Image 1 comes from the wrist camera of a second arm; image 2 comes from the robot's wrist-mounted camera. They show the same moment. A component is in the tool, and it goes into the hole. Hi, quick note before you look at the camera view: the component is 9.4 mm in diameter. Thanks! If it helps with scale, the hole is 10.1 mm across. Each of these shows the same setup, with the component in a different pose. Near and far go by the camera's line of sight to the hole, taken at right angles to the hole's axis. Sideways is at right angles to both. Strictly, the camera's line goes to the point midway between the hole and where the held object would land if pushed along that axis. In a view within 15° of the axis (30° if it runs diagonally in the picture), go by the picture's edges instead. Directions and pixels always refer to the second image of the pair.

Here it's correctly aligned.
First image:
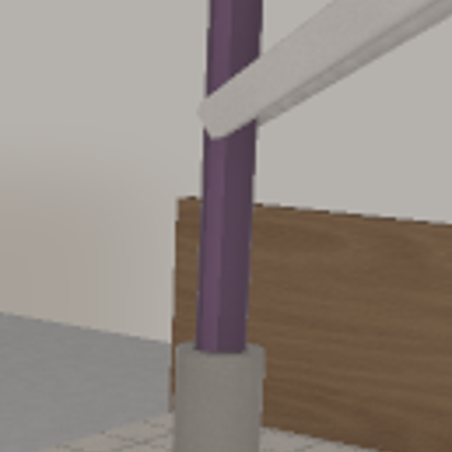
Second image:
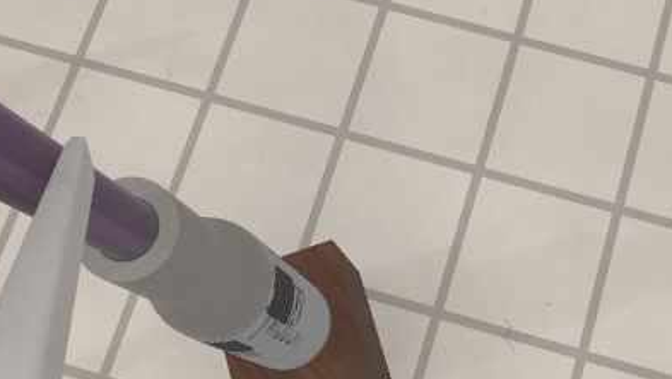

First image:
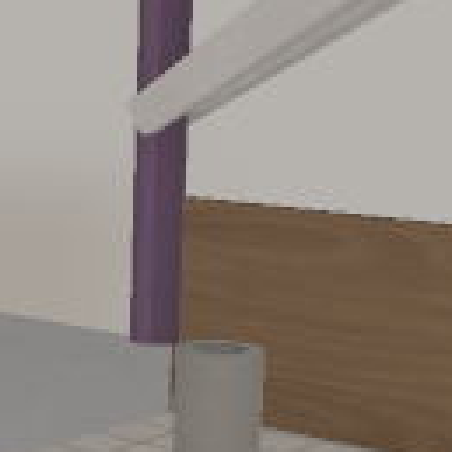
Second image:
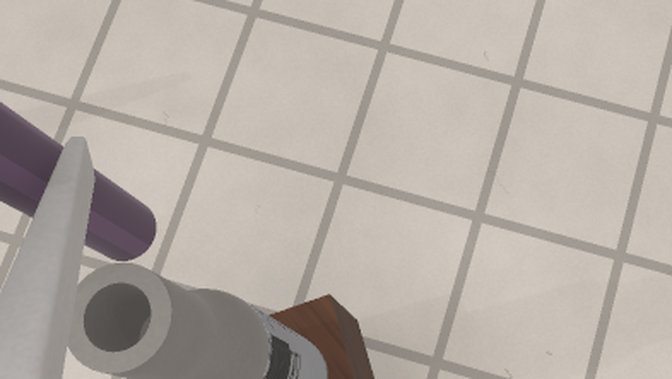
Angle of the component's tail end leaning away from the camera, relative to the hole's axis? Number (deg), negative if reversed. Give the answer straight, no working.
0
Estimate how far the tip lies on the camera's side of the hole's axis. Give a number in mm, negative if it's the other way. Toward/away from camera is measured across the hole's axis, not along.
-6
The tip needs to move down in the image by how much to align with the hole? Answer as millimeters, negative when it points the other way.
+12
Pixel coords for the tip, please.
(125, 230)
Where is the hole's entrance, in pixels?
(117, 317)
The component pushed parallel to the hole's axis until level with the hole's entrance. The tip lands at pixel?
(126, 230)
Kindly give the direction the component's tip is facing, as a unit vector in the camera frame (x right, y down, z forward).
[0.00, 0.37, 0.93]

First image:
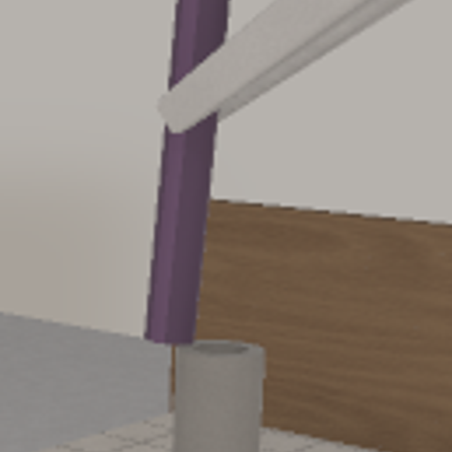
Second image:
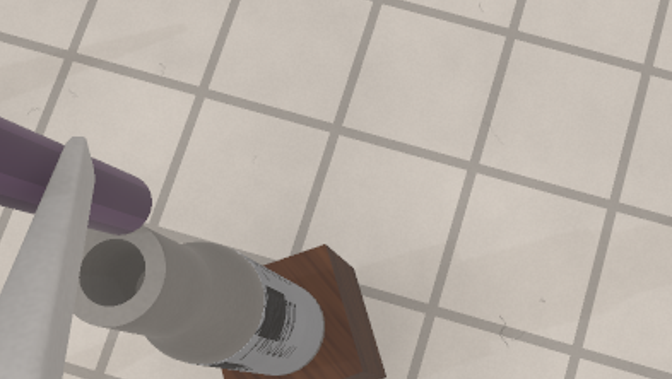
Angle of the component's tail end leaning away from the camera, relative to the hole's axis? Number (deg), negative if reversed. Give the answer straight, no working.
-3
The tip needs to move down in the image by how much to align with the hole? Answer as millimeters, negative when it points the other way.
+10
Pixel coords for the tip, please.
(121, 204)
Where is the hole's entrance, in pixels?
(112, 272)
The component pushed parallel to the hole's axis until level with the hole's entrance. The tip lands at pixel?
(122, 204)
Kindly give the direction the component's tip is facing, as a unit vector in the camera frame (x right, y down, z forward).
[-0.02, 0.27, 0.96]

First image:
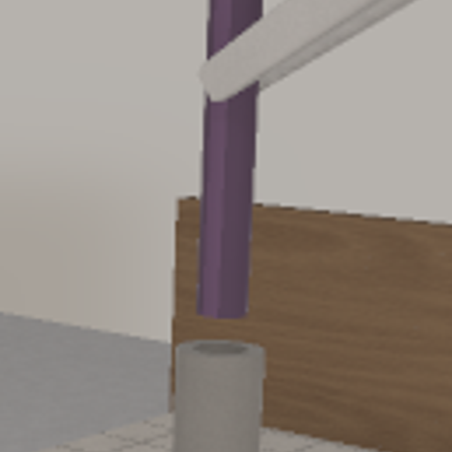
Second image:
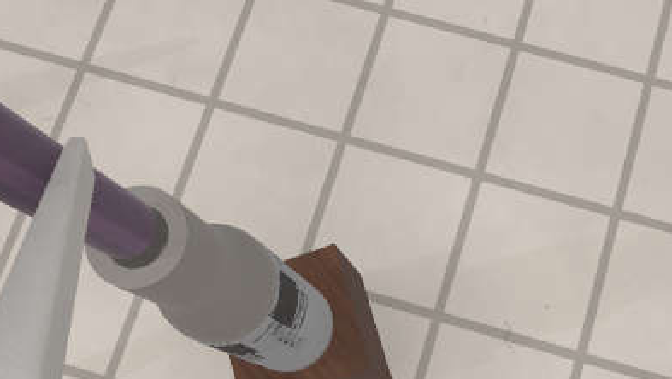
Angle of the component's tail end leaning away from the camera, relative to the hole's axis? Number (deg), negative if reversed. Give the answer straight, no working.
0
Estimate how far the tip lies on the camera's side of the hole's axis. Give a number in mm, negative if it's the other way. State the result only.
0
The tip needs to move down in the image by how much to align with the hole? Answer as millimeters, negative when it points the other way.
0
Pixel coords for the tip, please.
(126, 228)
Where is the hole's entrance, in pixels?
(136, 236)
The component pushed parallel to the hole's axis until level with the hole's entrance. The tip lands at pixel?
(137, 235)
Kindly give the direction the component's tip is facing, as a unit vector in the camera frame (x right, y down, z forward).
[0.00, 0.36, 0.93]

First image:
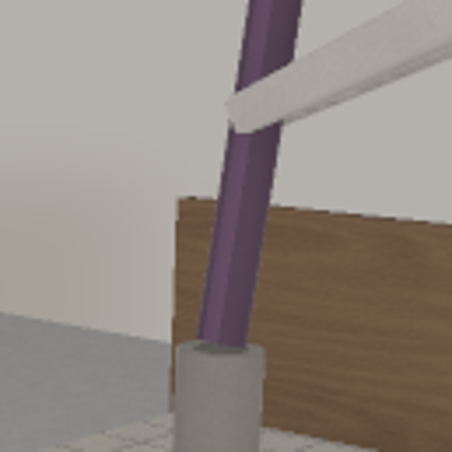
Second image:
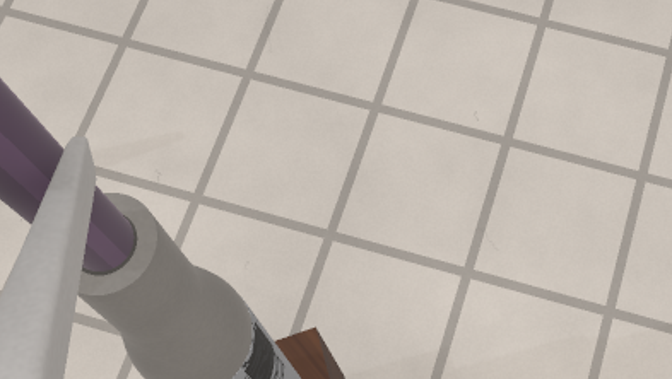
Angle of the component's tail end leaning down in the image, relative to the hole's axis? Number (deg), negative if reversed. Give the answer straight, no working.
+5
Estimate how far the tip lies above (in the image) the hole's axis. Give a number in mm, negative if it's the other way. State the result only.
0
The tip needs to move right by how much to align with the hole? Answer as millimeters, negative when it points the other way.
0
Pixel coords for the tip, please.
(102, 240)
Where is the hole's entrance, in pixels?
(104, 243)
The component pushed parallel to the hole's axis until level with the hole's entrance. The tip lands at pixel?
(104, 243)
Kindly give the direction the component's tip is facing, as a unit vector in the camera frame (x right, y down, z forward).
[-0.08, 0.40, 0.91]
